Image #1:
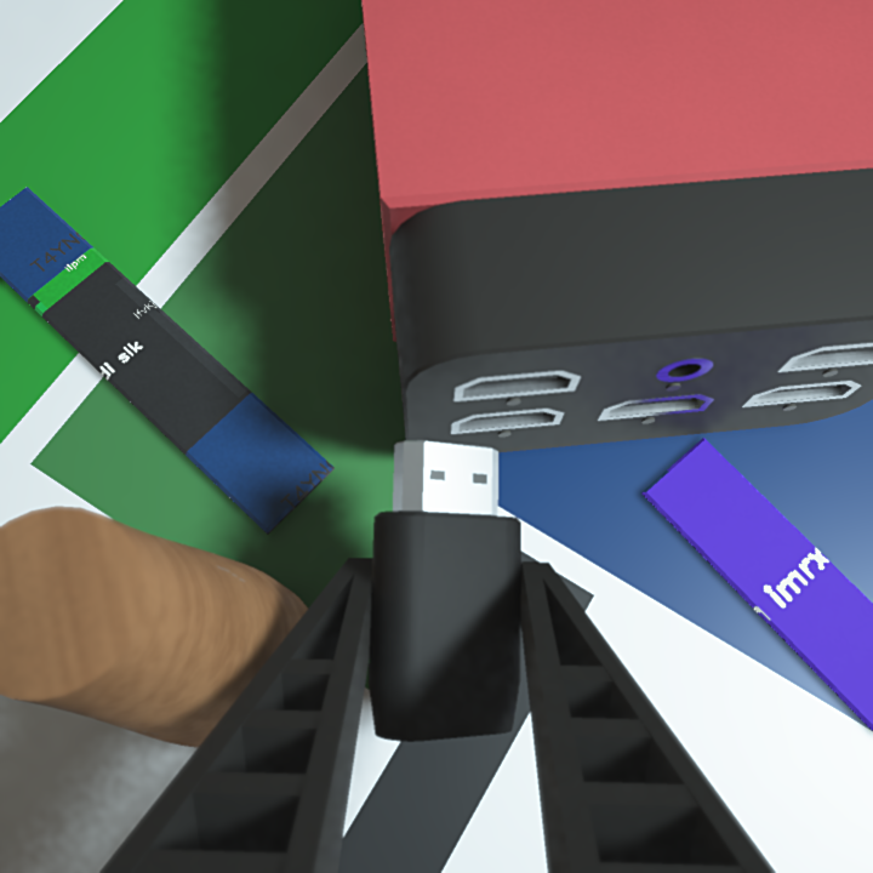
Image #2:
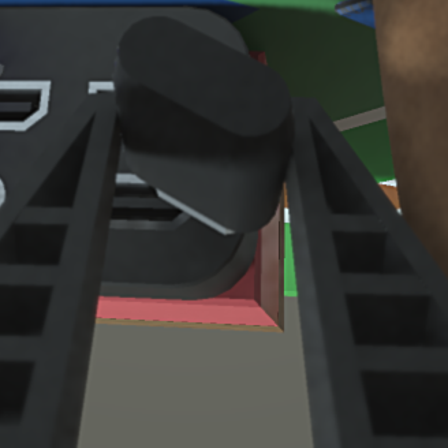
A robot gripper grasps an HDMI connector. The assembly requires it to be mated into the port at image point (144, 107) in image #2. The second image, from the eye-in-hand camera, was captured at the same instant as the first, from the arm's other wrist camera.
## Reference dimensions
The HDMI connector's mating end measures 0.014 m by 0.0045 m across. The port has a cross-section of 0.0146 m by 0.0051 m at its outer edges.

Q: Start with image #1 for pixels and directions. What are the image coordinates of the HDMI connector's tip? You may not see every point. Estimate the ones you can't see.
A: (450, 445)
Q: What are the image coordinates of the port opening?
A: (507, 420)
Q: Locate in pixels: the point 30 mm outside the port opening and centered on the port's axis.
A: (536, 622)
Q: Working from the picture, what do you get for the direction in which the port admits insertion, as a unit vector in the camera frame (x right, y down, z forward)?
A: [-0.10, -0.94, 0.33]
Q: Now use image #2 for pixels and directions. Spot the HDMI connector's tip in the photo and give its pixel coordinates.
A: (200, 200)
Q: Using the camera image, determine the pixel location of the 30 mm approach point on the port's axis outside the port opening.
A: (97, 37)
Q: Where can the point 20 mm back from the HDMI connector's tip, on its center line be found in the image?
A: (201, 138)
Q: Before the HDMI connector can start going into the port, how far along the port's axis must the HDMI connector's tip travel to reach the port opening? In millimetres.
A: 8.0 mm
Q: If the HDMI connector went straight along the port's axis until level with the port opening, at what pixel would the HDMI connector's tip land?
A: (207, 210)
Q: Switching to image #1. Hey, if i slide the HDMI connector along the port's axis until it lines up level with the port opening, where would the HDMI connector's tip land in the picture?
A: (444, 388)
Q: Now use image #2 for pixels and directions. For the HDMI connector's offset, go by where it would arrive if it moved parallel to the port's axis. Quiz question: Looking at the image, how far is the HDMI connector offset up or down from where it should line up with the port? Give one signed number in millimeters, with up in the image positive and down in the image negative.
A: -15.0 mm
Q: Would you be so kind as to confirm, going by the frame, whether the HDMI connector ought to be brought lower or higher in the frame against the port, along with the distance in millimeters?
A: Higher, 15.0 mm
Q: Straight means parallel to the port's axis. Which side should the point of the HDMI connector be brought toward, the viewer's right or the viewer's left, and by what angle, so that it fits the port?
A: The viewer's right, 7°
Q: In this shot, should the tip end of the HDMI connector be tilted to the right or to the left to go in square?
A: It should be tilted to the right.
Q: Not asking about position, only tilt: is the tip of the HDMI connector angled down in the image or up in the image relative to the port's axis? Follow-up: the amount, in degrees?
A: 10 degrees down
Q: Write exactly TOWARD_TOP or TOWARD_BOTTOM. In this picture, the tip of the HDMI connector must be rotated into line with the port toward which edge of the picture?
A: TOWARD_TOP
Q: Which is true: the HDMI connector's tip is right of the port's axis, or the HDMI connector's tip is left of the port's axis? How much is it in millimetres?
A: 9.2 mm right
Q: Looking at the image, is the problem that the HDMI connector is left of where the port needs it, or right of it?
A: It's right of it.
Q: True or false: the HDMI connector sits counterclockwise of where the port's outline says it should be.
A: False.
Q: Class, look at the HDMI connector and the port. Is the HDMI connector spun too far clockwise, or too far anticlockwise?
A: clockwise
